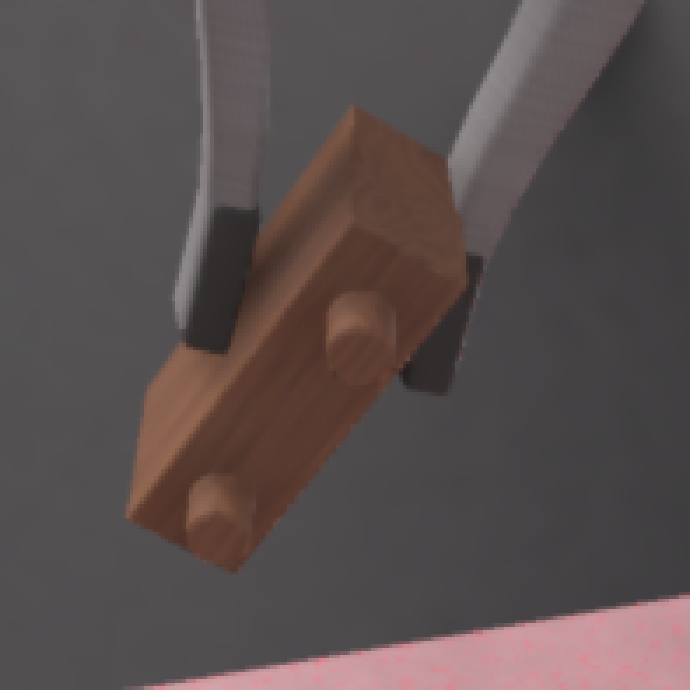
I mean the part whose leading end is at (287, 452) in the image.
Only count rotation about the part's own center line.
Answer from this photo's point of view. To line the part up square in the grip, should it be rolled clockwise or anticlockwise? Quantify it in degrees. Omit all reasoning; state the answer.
18° anticlockwise

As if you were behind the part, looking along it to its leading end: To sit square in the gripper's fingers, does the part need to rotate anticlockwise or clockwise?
Clockwise

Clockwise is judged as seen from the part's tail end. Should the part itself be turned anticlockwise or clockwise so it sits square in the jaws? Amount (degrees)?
18° clockwise

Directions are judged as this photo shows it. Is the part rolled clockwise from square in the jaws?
Yes
